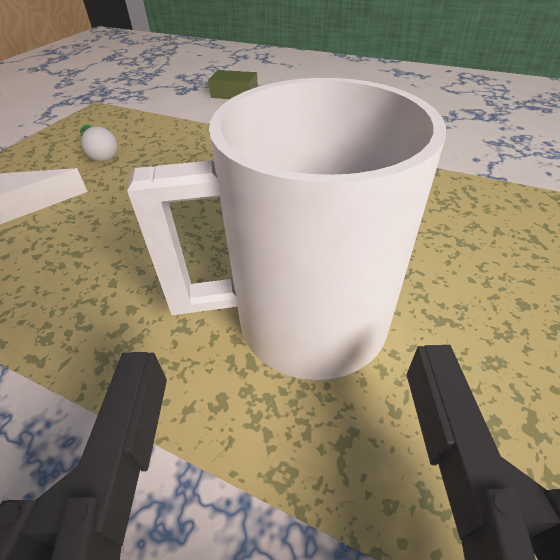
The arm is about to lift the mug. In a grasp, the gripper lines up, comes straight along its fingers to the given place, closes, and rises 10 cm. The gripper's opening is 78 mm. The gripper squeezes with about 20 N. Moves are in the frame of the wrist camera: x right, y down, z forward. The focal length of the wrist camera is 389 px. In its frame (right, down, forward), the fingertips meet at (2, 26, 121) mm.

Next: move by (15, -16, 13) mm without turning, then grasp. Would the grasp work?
No.
